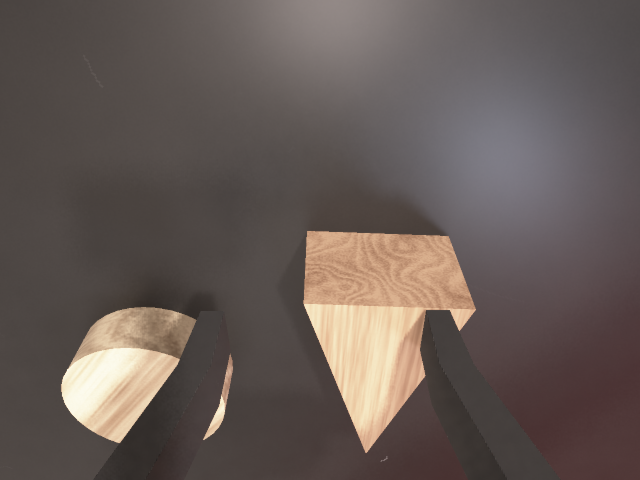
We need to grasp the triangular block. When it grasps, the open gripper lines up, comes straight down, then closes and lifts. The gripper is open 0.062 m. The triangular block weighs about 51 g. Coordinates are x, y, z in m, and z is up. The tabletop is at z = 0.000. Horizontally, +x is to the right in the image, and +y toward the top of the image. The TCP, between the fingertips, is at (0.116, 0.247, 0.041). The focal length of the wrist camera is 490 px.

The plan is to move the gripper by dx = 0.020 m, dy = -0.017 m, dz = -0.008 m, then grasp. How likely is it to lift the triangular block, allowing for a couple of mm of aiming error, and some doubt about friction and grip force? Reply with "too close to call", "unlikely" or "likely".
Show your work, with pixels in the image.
Open fingertips: (292, 349) and (468, 349)
Their height above the table: 0.033 m
Way in: clear.
The fingers overlap it by 0.007 m from their tips.
Width at the pads: 0.040 m
Once gripped, the pads press on it about 20° from head-on.
Weight: about 51 g
Center of mass: (375, 322), 0.001 m horizontally from the middle of where it's gripped
The pads can hold that.
Answer: likely

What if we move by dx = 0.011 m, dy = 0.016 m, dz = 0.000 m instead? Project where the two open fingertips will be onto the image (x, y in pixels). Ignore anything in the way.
(259, 293) and (467, 292)

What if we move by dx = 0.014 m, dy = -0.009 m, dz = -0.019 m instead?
(278, 309) and (450, 309)

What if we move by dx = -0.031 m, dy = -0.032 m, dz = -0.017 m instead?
(162, 357) and (324, 357)

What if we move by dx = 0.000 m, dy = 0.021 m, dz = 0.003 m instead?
(217, 286) and (433, 285)

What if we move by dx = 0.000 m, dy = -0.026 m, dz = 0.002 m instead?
(234, 390) and (414, 389)
